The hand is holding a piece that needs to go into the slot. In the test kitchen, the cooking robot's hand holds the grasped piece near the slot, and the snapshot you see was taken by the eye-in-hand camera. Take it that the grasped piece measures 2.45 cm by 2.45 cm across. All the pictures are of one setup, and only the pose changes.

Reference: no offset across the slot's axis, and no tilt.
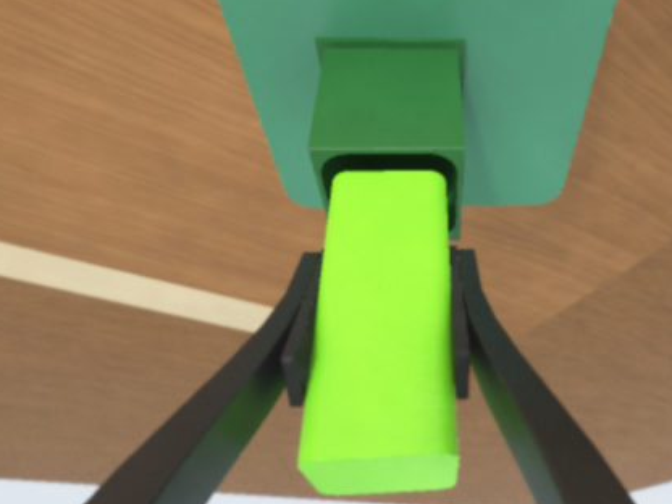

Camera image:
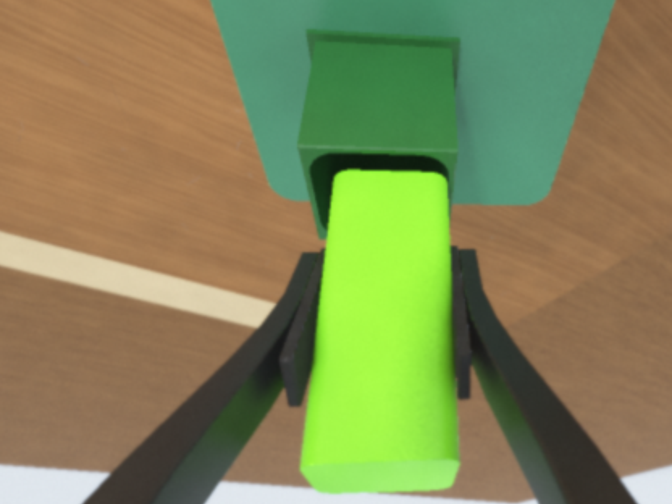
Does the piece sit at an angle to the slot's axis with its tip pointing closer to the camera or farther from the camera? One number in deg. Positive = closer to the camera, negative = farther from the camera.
0
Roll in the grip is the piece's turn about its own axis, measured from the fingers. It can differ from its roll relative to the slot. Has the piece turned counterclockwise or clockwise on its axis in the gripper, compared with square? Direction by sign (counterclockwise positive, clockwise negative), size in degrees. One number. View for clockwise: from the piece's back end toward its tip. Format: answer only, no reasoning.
-3
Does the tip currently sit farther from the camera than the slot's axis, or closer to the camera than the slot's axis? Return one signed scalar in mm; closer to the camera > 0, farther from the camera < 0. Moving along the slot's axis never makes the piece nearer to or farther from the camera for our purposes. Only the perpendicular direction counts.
-0.5
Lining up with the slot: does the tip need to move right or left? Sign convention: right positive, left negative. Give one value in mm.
-2.4
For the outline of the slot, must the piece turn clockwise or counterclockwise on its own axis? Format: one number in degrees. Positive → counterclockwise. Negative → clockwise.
0
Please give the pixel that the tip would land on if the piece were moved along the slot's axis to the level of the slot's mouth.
[392, 202]
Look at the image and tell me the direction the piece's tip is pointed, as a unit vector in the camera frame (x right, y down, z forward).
[-0.06, -0.83, 0.56]
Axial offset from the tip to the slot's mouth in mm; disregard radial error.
1.6 mm

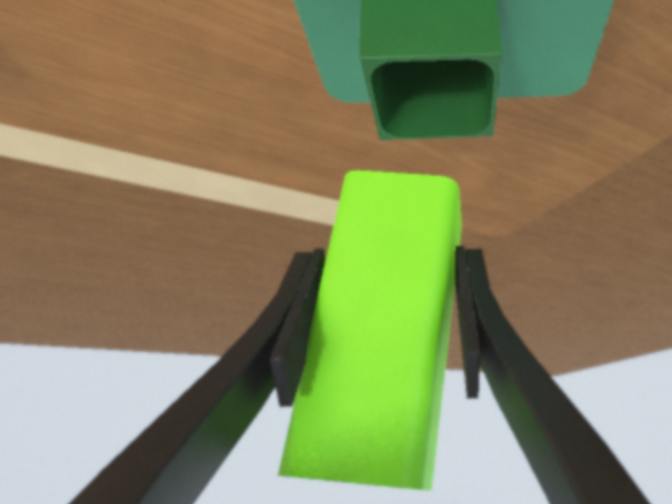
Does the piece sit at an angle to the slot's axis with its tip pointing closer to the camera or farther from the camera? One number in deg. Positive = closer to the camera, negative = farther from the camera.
-2
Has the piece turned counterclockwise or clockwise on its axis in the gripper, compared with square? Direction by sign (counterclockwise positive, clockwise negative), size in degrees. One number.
5
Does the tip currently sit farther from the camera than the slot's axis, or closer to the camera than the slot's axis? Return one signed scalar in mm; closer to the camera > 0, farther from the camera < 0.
4.1
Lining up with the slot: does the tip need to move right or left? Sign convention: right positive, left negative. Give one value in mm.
7.3
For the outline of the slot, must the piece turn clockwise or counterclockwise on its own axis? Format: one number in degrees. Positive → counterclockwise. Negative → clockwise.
-2
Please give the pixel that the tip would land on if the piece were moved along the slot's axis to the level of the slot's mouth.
[405, 91]
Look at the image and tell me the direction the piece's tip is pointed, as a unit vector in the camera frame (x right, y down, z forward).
[0.09, -0.90, 0.42]
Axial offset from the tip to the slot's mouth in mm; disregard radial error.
31.5 mm

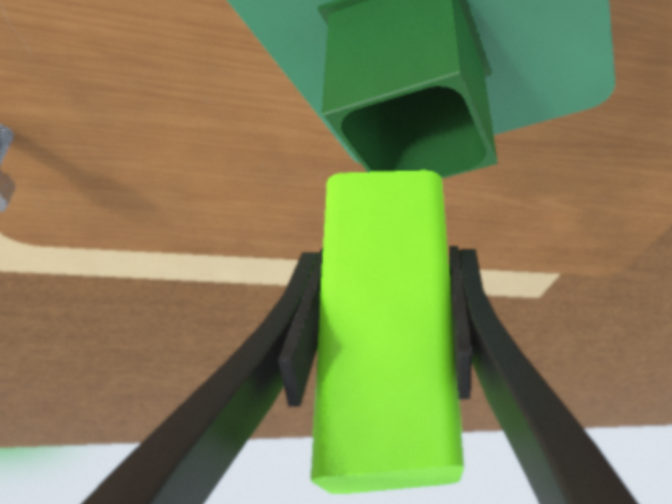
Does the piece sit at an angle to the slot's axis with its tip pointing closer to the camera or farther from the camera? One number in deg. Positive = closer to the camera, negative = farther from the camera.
0
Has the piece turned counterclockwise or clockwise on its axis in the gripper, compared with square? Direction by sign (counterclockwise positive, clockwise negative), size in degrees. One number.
0
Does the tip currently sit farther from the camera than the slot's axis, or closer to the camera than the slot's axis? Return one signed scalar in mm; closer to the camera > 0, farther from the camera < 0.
-2.2
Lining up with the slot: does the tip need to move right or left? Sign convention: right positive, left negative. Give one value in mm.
7.2
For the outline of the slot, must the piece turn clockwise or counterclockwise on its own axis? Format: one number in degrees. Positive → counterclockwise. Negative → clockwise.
20
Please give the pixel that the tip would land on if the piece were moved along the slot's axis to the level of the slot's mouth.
[387, 148]
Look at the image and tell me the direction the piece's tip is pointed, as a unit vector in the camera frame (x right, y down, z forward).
[-0.09, -0.86, 0.50]
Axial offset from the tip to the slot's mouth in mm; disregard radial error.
17.4 mm

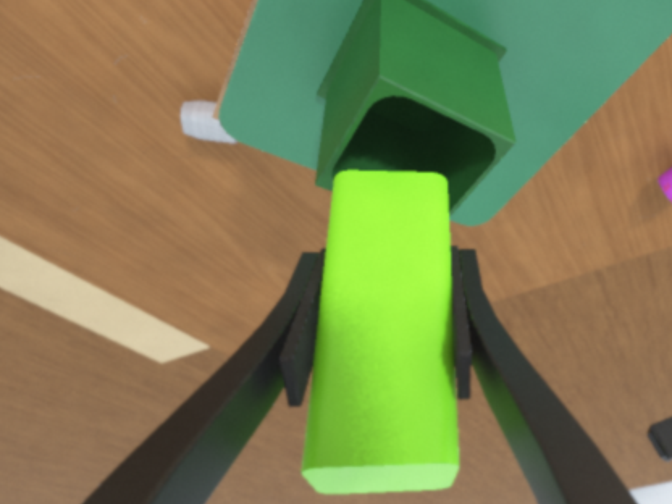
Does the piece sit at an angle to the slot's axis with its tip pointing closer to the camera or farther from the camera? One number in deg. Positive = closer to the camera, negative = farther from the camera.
6
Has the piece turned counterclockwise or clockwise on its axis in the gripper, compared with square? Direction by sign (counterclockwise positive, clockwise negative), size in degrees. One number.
-3
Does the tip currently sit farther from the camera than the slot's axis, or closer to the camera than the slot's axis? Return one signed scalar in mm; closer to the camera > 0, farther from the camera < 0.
-9.6
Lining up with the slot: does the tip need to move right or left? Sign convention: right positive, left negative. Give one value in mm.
5.0
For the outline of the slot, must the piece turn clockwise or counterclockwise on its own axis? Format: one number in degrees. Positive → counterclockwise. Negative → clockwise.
-28
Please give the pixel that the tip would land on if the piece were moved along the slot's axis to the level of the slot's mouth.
[392, 195]
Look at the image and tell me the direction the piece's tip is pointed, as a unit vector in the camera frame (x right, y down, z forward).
[-0.06, -0.84, 0.54]
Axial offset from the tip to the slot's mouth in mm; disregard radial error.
3.6 mm

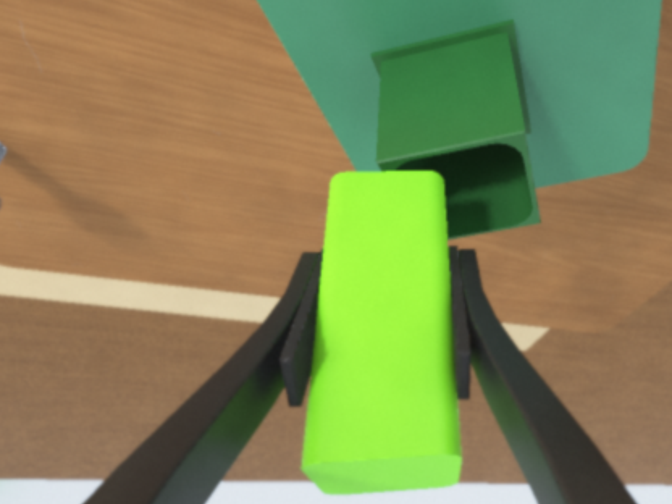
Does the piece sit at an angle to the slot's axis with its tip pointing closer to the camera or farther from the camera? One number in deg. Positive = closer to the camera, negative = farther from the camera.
0
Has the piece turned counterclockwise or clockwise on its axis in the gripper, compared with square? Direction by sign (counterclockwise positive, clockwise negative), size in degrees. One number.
0
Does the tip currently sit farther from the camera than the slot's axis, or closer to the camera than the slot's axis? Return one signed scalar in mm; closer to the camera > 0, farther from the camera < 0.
0.1
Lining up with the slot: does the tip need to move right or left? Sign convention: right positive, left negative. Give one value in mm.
17.8
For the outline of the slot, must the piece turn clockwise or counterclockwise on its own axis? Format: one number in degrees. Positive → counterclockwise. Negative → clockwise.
15
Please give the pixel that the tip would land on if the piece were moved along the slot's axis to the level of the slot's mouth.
[391, 197]
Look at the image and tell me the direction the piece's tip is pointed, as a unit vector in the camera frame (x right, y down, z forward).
[-0.08, -0.82, 0.57]
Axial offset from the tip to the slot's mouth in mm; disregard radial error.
3.4 mm

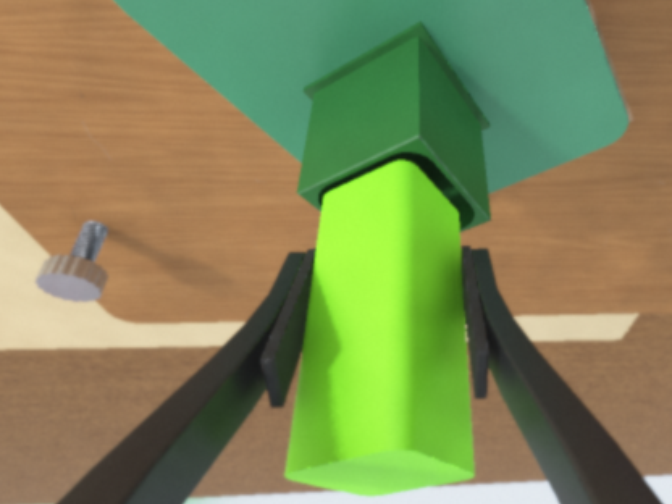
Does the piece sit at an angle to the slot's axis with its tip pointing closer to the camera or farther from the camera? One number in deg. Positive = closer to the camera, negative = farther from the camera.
0
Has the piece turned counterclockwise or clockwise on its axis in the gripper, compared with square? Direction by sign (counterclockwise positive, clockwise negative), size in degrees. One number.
31
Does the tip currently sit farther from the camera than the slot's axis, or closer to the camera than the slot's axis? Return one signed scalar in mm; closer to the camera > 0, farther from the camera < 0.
1.7
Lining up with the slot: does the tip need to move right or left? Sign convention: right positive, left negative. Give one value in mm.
1.3
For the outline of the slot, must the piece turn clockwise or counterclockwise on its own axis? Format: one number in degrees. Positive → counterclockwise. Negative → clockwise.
0
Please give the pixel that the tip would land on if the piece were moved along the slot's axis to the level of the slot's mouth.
[393, 203]
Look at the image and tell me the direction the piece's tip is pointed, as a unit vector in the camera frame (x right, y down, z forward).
[-0.06, -0.81, 0.58]
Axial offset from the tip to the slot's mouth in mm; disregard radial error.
1.5 mm

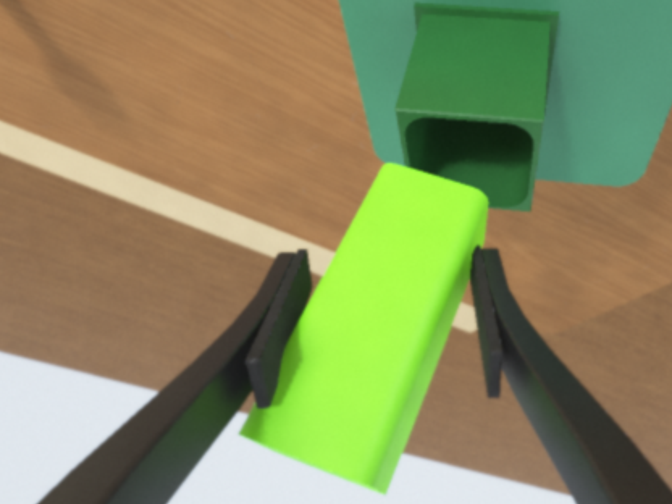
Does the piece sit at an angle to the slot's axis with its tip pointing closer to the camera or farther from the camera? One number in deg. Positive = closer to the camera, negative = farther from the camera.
5
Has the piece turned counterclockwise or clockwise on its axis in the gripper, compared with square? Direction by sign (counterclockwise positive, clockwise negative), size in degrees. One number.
2
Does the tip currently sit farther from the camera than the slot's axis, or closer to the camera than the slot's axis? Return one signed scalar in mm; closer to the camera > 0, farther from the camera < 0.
0.0
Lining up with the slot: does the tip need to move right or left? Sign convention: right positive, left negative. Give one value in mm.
6.1
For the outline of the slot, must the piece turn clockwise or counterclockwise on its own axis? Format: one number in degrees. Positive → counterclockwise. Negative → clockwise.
3
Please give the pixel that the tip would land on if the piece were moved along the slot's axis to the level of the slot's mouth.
[444, 161]
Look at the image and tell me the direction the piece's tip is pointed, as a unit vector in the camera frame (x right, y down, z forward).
[0.33, -0.82, 0.46]
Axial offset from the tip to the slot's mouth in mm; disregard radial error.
14.3 mm
